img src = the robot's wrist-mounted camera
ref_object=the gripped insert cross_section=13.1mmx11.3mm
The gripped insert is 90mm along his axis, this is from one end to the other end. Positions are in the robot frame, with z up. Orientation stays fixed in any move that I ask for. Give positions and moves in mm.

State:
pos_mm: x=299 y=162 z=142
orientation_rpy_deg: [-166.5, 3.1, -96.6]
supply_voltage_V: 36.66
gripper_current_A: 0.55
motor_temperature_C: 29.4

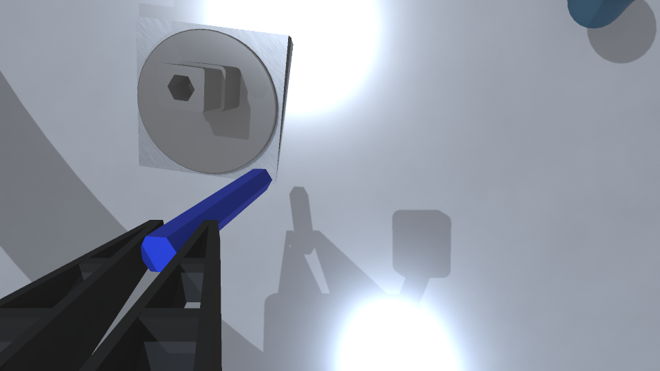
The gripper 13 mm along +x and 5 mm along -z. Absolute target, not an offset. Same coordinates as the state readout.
x=312 y=162 z=137
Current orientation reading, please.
[-166.5, 3.1, -96.6]
